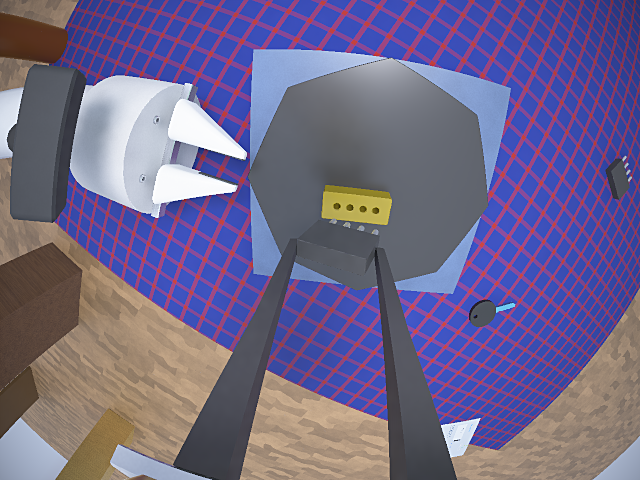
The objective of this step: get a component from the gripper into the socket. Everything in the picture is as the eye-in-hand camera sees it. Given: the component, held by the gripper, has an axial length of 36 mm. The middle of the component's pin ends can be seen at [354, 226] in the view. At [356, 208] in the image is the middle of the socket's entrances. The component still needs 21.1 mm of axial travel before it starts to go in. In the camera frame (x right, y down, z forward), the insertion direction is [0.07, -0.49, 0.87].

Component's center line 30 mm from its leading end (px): [334, 251]
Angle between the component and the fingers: 19°
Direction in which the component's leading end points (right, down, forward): [0.39, -0.42, 0.82]
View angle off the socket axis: 23°
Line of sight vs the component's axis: 29°
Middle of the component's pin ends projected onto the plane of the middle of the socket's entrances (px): [353, 210]
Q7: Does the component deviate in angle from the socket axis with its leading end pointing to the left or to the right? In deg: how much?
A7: Right, 18°
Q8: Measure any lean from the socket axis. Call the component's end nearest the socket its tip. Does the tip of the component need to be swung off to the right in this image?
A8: No.
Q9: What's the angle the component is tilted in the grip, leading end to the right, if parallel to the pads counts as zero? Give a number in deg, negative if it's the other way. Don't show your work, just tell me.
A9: 19
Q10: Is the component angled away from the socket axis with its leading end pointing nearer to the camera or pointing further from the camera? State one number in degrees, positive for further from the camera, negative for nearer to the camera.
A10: 4
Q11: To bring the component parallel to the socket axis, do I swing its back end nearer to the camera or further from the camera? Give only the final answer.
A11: Further
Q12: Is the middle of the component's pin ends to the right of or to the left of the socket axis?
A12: Left
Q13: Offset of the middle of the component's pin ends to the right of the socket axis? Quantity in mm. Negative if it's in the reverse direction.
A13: -2
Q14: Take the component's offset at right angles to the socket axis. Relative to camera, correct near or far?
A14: Near
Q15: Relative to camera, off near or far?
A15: Far
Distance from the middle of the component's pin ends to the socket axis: 2 mm
